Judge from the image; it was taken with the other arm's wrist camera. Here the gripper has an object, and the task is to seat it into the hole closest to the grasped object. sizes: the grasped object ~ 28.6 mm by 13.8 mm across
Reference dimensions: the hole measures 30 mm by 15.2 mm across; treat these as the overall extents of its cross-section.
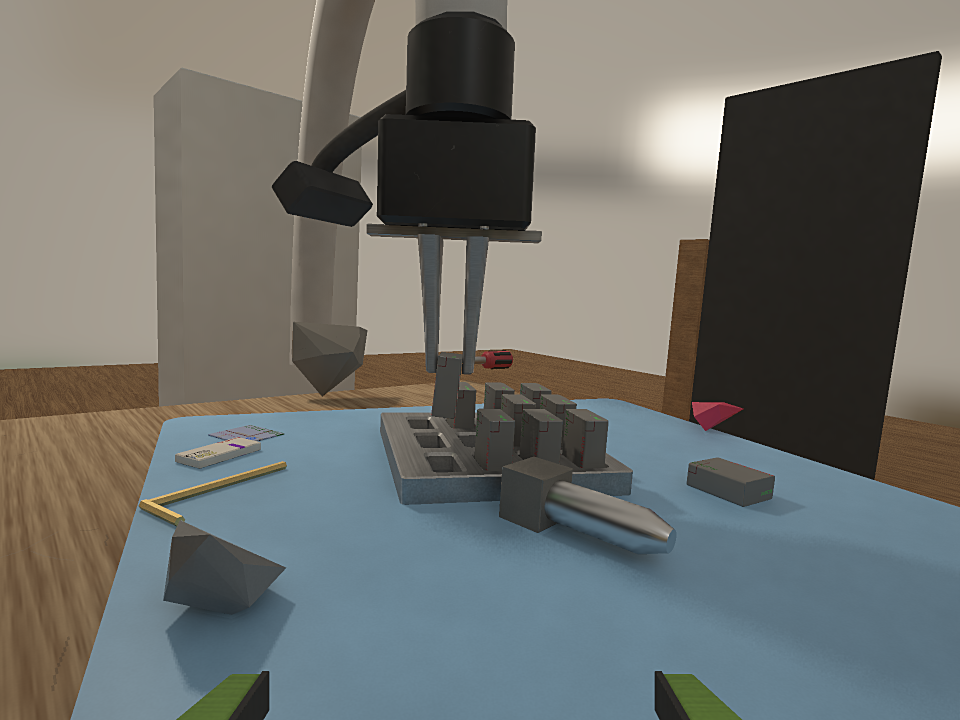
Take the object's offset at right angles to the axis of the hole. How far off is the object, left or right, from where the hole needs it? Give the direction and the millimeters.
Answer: 6.8 mm right
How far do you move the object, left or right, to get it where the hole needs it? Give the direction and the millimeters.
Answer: 6.8 mm left
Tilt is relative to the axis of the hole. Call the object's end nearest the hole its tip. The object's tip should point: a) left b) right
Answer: b
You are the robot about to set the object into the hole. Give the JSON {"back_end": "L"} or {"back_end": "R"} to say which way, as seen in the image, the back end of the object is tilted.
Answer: {"back_end": "R"}
